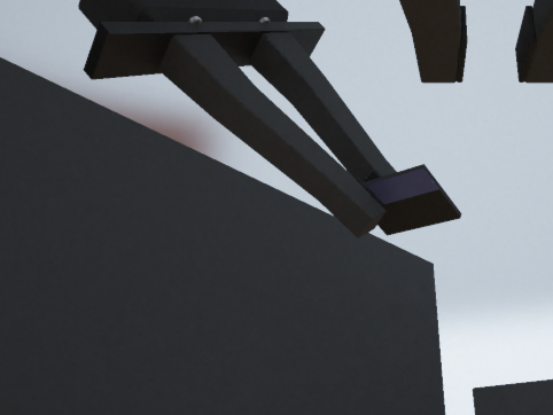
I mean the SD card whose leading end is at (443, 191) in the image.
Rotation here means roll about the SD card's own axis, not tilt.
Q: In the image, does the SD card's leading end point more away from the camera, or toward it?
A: toward

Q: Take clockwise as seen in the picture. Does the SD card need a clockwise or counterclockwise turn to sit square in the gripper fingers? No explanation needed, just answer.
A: clockwise

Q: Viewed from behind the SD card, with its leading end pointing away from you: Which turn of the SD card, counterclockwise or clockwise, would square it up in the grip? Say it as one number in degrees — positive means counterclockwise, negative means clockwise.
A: +31

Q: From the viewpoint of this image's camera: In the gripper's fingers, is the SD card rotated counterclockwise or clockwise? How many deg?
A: counterclockwise, 31°

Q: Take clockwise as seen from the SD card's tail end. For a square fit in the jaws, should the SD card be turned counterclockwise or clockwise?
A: counterclockwise
